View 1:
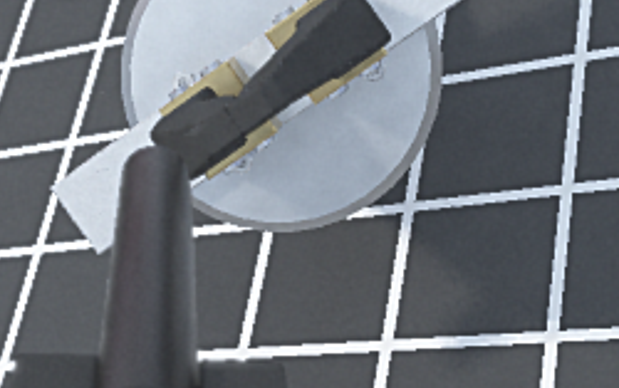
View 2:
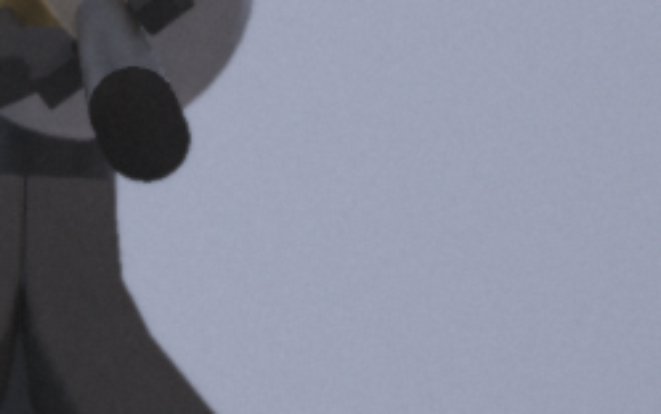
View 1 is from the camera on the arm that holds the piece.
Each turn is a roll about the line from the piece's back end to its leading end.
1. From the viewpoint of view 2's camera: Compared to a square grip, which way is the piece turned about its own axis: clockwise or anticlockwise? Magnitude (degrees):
clockwise, 13 degrees
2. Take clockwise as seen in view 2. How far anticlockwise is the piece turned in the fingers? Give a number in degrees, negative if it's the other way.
-13
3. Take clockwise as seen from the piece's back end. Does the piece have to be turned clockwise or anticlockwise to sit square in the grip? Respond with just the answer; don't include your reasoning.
clockwise
